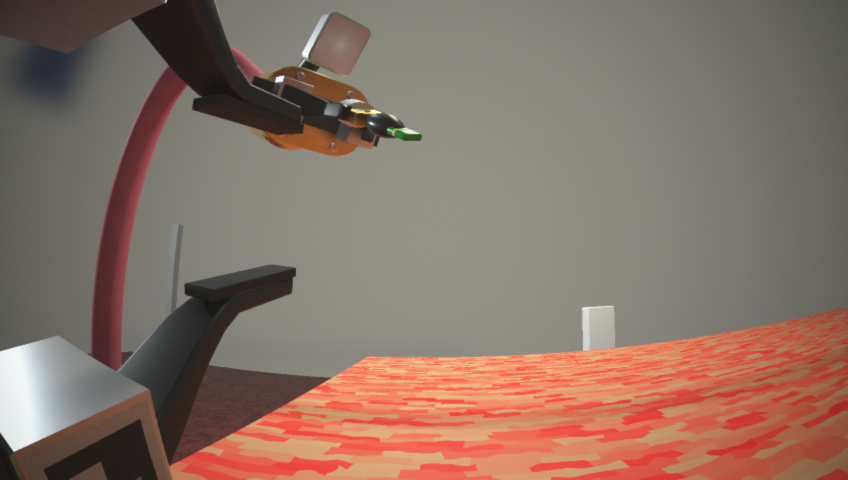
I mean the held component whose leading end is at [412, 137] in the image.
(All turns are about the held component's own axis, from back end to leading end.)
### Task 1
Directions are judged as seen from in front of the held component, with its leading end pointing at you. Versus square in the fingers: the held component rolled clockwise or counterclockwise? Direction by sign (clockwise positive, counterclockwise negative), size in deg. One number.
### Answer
-17

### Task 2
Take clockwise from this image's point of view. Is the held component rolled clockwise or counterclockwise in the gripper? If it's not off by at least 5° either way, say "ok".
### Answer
Counterclockwise

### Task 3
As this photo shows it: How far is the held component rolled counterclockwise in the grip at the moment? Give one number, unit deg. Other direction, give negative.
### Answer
17

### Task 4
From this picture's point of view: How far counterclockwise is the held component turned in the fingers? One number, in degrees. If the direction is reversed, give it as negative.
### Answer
17
